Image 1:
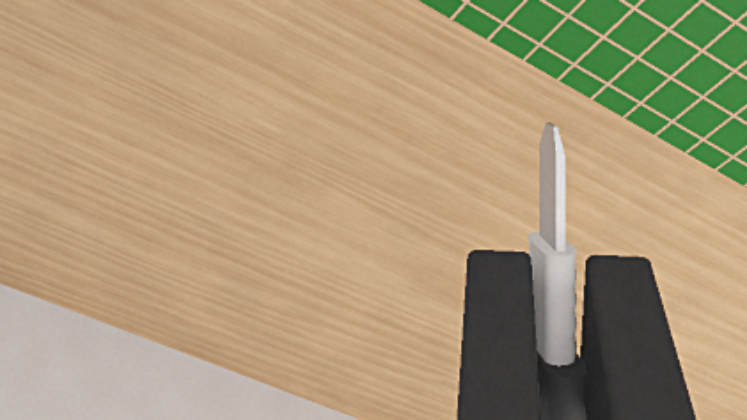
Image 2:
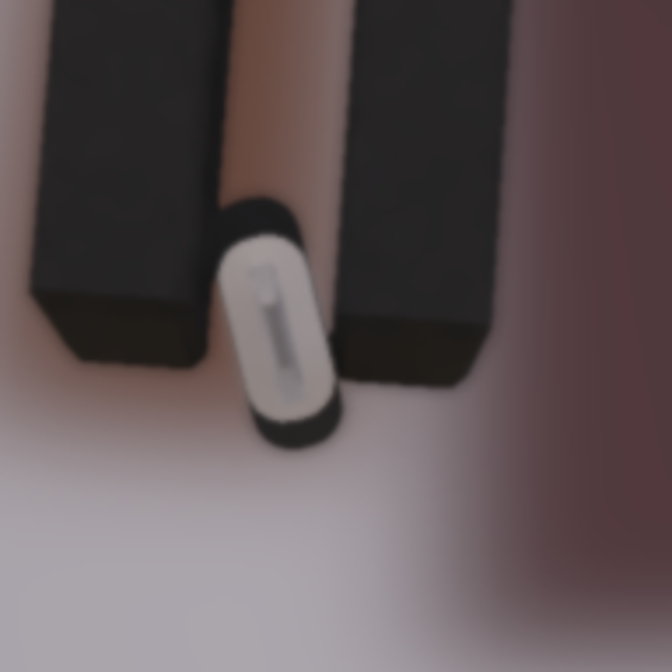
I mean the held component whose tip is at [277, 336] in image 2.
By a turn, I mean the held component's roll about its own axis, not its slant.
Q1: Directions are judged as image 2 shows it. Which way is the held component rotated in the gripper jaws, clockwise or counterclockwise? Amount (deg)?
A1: counterclockwise, 18°
